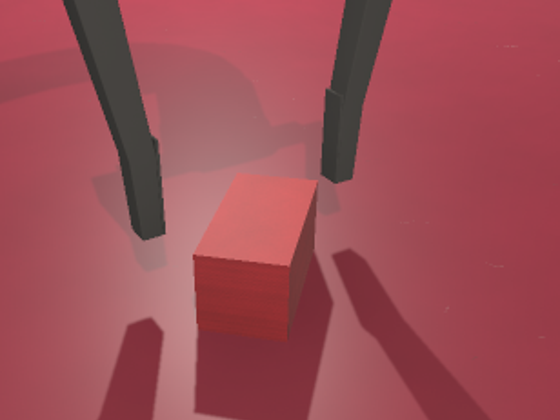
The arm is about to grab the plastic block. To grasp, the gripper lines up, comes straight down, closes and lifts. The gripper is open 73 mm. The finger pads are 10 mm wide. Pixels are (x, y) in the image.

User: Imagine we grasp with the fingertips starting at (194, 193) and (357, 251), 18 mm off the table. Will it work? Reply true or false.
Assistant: true
